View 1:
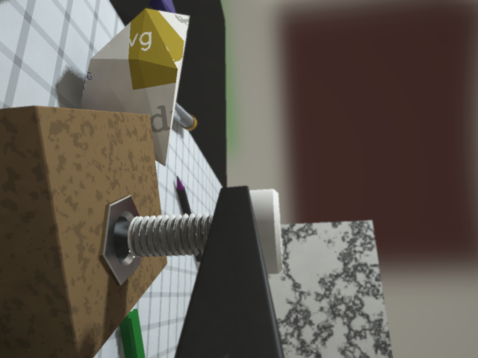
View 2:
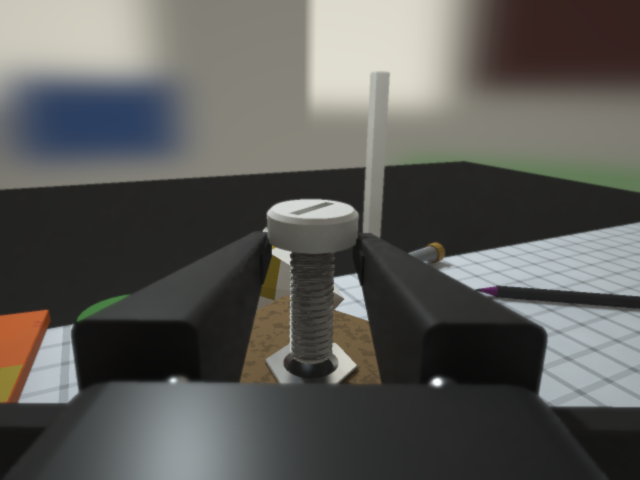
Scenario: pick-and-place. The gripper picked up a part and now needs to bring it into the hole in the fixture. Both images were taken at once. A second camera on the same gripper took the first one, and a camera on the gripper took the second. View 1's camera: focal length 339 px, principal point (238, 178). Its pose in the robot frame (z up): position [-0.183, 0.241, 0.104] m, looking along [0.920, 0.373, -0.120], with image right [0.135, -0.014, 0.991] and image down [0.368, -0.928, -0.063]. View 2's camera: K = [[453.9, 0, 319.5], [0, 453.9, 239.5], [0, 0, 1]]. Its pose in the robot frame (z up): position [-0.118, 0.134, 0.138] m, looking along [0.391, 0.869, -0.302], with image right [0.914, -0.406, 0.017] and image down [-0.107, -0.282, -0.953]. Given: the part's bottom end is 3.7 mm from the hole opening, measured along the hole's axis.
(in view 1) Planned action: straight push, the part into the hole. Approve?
Yes. It's lined up and straight, so slide it straight in.
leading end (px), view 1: (136, 236)
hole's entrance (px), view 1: (126, 237)
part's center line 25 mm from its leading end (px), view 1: (199, 234)
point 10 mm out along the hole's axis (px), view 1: (151, 236)
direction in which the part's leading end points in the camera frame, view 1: [-0.99, 0.06, 0.12]
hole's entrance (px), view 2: (311, 362)
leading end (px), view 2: (311, 352)
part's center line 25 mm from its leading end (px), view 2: (311, 290)
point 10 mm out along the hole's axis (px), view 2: (311, 338)
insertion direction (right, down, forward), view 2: [-0.02, 0.95, 0.30]
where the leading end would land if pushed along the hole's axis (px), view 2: (310, 361)
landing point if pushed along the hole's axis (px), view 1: (126, 237)
